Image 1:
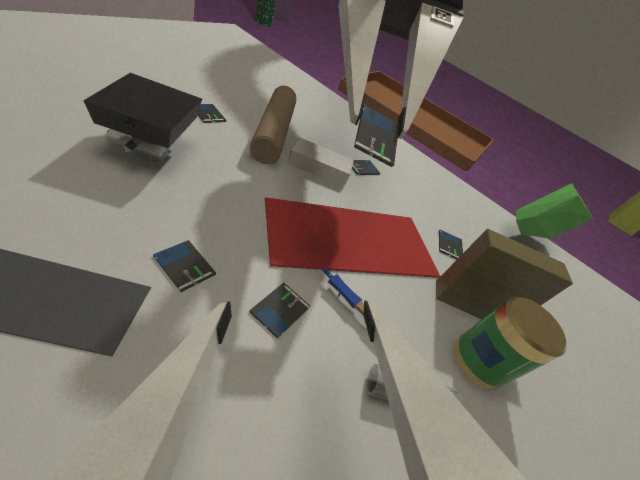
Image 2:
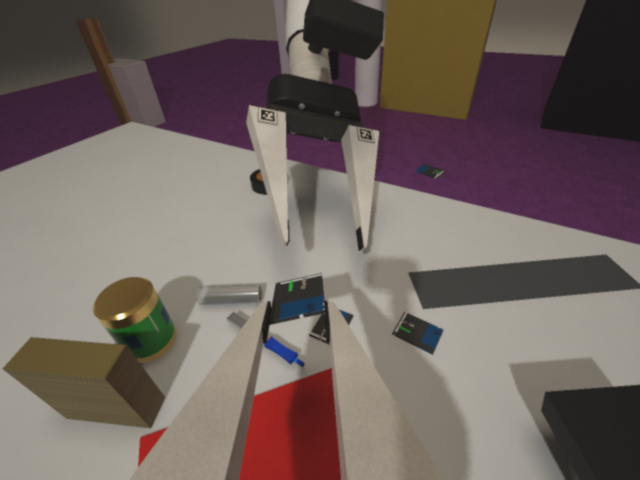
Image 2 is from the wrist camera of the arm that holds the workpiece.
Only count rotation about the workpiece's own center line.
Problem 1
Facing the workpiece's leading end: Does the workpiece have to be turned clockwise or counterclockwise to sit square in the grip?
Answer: counterclockwise
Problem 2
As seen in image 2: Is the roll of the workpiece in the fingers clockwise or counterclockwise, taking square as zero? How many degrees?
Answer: counterclockwise, 14°
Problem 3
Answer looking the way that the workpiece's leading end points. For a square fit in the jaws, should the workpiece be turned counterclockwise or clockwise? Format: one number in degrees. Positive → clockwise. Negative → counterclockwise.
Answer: 14
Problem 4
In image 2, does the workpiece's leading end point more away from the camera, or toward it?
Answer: away
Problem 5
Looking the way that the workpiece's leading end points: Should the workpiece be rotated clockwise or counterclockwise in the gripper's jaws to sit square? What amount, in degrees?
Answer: clockwise, 14°
